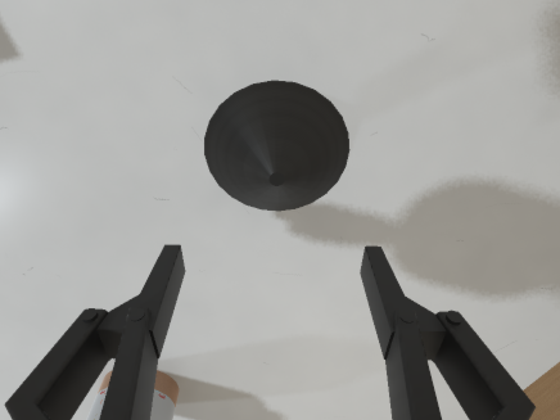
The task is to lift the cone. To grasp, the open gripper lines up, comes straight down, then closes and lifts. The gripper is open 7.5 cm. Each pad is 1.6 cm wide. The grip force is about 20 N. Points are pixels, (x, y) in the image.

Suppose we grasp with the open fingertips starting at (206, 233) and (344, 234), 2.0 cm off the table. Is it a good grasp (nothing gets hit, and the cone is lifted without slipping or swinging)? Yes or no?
No
